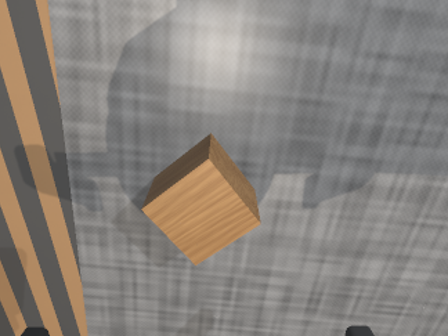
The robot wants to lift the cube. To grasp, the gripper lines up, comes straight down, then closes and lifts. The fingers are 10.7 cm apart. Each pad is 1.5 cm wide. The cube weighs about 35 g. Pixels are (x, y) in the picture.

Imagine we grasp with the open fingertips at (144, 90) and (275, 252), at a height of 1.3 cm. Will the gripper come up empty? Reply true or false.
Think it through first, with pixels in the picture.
Way in: clear.
The fingers overlap it by 2.6 cm from their tips.
Width at the pads: 3.8 cm
Once gripped, the pads press on it head-on.
Weight: about 35 g
Center of mass: (203, 198), 1.0 cm horizontally from the middle of where it's gripped
The pads can hold that.
Answer: false
